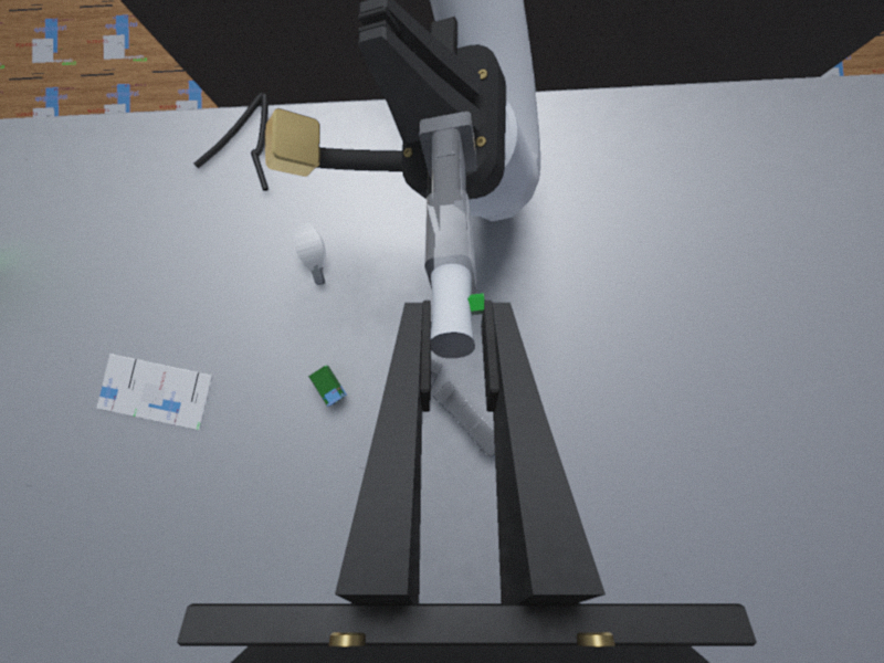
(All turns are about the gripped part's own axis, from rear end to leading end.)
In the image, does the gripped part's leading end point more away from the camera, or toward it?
Away
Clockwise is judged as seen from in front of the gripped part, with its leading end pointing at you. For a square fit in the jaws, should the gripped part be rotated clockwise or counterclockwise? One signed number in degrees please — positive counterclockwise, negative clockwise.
10.8
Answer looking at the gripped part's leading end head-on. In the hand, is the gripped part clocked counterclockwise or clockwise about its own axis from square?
Clockwise
